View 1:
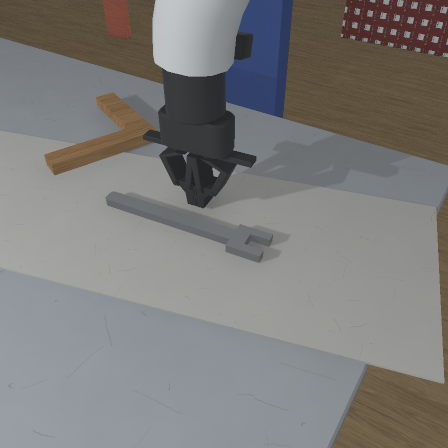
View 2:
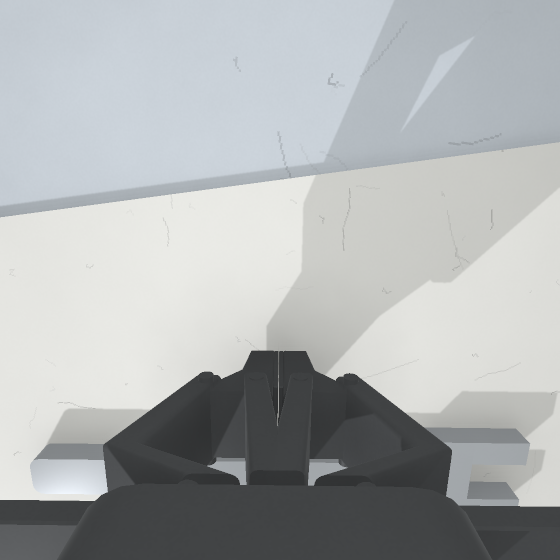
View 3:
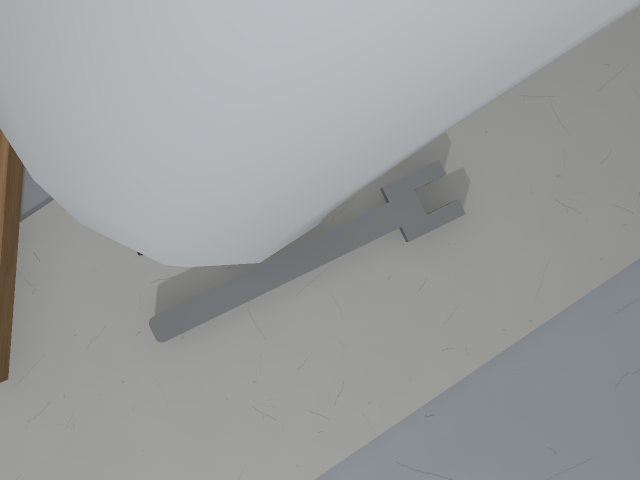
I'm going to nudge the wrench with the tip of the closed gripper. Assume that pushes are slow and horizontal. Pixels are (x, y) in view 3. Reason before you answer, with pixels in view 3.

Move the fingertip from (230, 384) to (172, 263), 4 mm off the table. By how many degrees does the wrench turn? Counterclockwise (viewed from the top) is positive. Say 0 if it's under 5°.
Center of mass: (316, 252)
Looking along the push, its line passes 78 mm left of the center of mass.
Pushing on the left turns it clockwise.
Answer: -24
